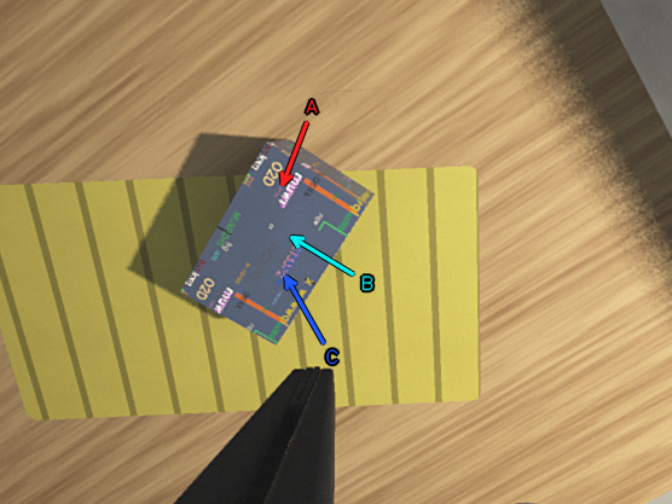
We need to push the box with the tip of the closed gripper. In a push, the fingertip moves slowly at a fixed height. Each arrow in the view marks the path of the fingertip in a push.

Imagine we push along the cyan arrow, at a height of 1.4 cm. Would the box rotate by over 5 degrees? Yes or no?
No
